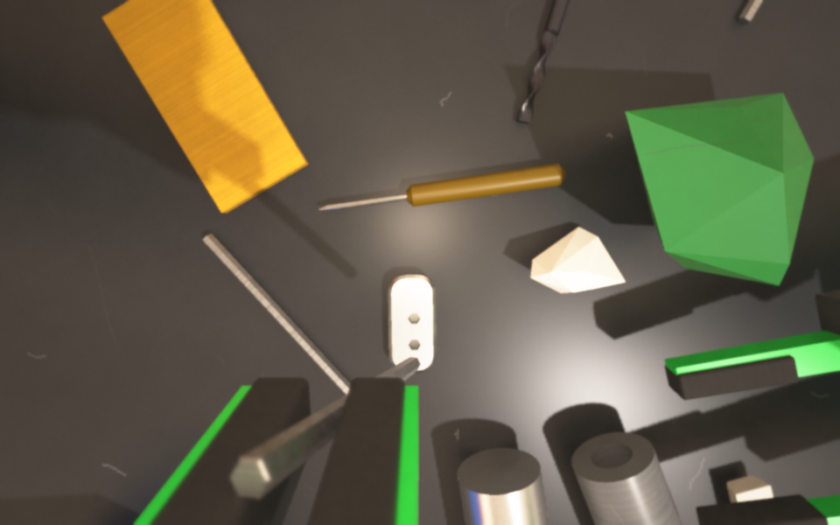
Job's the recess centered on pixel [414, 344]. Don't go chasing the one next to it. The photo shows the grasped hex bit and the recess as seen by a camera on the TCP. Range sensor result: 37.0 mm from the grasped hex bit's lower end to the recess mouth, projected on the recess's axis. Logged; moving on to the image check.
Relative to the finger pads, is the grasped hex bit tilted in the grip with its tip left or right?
right

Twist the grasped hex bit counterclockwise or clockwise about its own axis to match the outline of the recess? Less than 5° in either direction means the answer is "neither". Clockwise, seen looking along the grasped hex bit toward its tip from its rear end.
neither

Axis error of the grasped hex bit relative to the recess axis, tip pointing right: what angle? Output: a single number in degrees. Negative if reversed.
10

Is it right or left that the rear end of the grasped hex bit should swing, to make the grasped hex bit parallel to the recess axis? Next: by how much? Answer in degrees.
right, 10°

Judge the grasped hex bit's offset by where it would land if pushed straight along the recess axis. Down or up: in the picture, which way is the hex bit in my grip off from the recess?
up

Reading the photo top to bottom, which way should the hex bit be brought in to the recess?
Toward the bottom
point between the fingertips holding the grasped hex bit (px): [331, 412]
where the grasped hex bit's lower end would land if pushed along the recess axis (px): [414, 332]

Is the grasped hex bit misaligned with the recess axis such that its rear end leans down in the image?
no

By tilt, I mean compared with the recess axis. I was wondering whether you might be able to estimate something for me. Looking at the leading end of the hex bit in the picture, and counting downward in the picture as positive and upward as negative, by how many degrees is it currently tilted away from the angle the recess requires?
+10°
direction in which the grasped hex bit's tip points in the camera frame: [0.18, 0.09, 0.98]
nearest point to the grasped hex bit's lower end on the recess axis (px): [412, 379]
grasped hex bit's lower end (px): [413, 363]
